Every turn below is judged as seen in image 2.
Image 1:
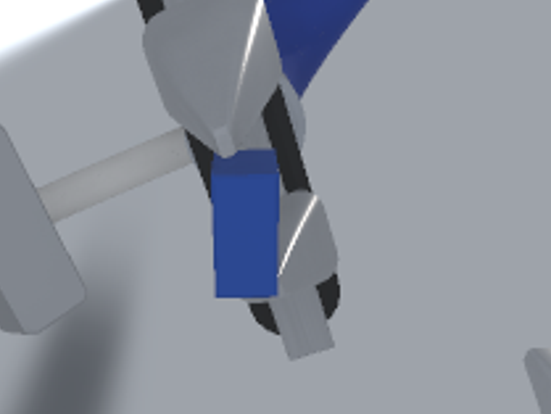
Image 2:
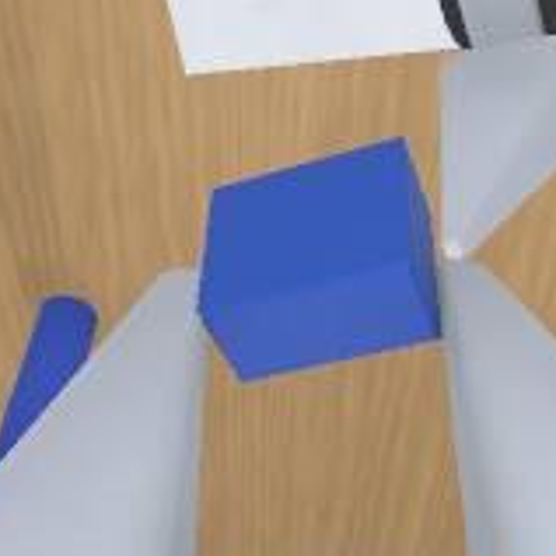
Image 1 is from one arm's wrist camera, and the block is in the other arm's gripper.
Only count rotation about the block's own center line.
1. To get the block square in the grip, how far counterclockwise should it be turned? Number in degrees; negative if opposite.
-18
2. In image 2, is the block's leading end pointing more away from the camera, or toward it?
Away
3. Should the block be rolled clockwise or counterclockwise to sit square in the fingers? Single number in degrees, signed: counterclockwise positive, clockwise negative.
-18
